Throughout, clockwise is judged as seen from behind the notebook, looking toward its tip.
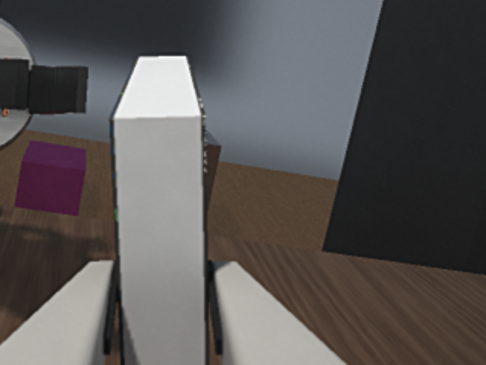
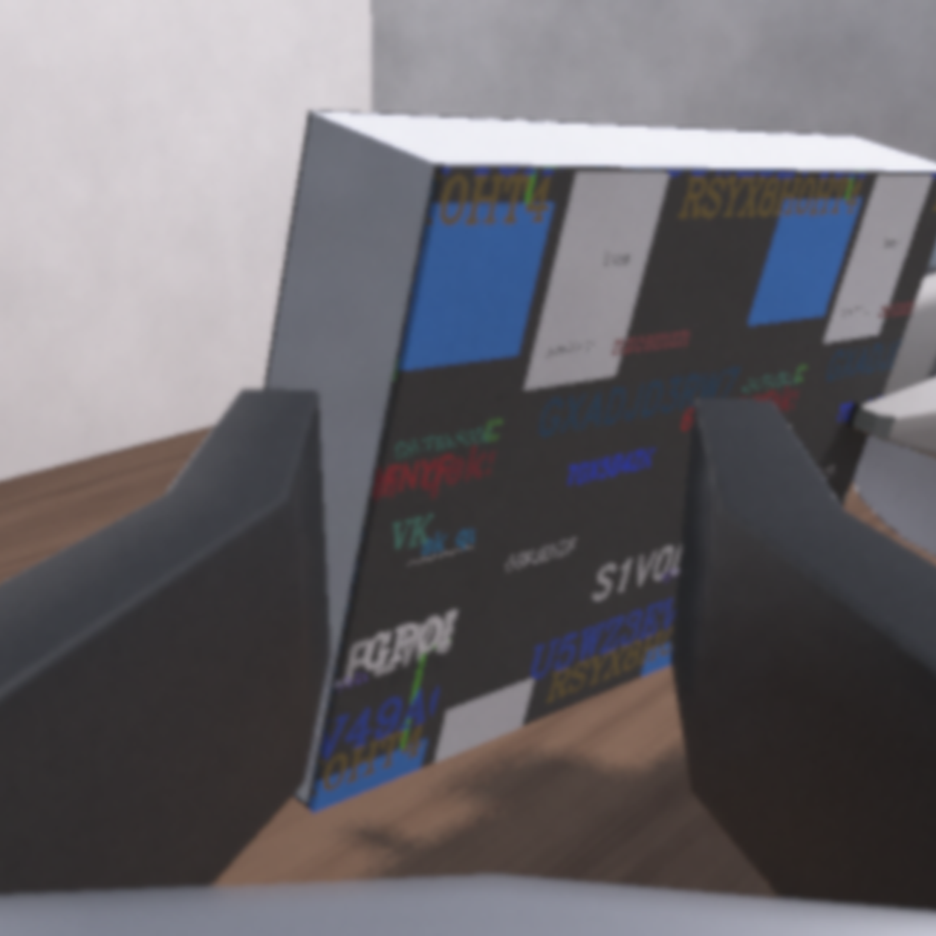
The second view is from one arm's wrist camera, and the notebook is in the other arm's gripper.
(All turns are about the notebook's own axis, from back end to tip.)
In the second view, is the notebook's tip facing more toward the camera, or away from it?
toward

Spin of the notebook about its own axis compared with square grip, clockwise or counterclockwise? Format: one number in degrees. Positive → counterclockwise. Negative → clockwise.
+2
